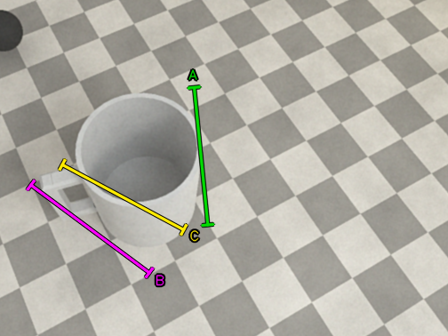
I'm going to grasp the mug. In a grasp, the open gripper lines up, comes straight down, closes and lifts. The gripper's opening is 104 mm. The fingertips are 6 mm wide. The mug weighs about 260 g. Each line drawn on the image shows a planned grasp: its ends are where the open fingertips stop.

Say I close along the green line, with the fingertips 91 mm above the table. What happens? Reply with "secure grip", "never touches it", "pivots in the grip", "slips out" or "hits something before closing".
slips out
